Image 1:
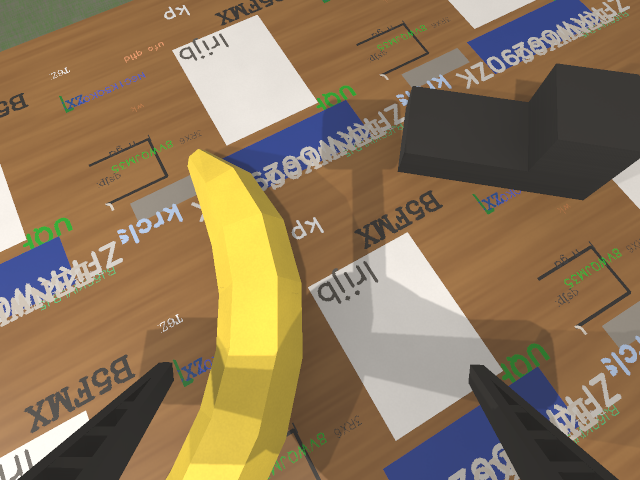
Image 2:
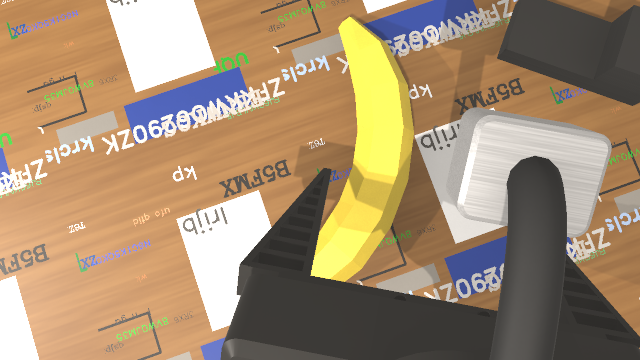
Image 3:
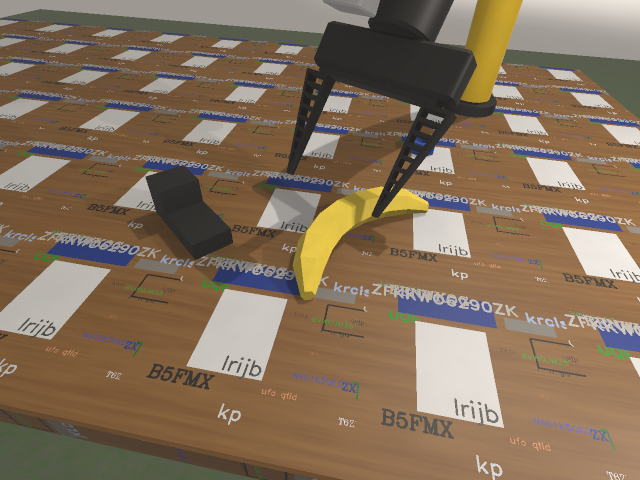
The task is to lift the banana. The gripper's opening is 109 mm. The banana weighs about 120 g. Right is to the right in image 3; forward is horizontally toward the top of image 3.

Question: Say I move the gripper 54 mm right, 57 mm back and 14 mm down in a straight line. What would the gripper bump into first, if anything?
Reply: The banana
